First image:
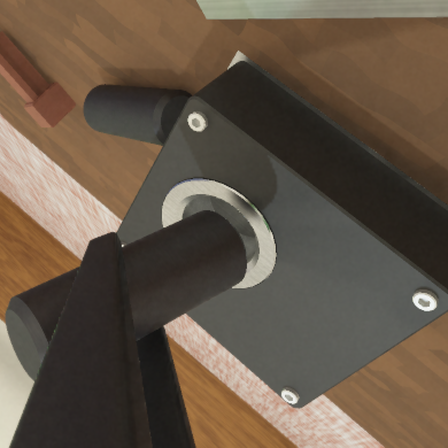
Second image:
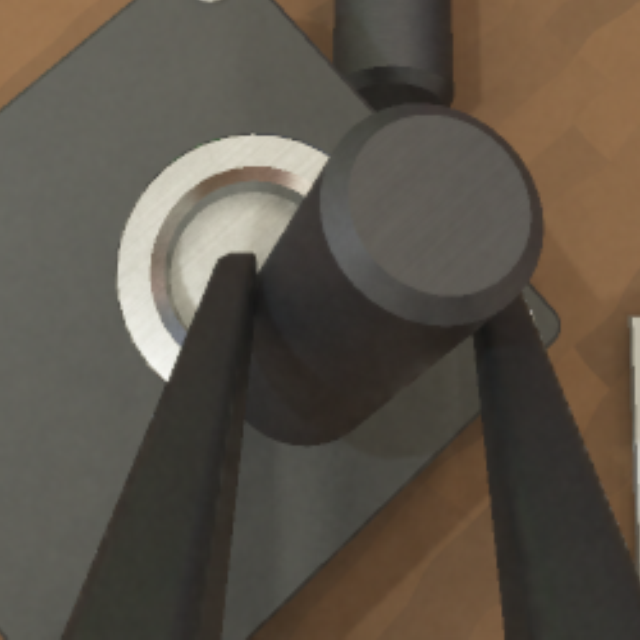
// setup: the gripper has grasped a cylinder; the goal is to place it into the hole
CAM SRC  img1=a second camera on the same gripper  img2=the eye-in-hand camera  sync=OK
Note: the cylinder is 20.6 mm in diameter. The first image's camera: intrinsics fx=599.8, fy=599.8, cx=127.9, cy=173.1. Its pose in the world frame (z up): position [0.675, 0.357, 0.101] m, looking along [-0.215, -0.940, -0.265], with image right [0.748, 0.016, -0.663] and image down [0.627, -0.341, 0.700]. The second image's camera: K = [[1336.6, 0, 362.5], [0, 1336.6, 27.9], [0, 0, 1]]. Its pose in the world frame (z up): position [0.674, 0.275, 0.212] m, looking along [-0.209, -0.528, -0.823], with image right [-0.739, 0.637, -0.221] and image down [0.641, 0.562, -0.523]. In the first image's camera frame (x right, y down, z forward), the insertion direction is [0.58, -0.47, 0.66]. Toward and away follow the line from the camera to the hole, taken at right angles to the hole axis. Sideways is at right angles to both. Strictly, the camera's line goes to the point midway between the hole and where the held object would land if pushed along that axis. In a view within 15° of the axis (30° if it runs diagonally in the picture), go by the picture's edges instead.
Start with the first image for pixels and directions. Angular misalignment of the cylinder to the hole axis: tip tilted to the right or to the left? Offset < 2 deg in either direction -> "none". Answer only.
Right

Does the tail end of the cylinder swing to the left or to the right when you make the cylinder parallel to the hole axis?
Right

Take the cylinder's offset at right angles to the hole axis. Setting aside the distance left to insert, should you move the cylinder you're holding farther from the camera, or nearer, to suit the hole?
Farther

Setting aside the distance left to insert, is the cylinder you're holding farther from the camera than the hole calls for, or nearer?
Nearer

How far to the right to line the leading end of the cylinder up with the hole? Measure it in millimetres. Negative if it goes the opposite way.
-3

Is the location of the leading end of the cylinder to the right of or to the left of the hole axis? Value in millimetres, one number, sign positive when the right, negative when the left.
+3

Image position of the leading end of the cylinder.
(223, 244)

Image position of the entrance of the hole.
(214, 236)

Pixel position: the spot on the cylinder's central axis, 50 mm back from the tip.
(53, 330)

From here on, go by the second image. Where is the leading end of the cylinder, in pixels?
(299, 363)

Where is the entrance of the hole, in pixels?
(255, 270)

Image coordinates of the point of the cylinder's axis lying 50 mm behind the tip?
(416, 230)

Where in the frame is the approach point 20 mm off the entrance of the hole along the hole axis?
(257, 264)

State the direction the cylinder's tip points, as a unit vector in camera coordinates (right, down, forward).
[-0.25, 0.46, 0.85]

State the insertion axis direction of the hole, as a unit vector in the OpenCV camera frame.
[-0.09, 0.21, 0.97]

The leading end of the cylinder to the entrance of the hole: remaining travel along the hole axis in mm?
12 mm

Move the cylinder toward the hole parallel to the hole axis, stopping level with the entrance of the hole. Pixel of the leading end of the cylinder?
(295, 360)

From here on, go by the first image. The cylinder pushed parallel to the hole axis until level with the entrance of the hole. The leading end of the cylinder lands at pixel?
(244, 220)

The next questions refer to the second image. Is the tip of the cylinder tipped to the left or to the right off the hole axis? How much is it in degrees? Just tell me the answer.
Left, 10 deg

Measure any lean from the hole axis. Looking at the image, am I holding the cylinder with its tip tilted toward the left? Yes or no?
Yes
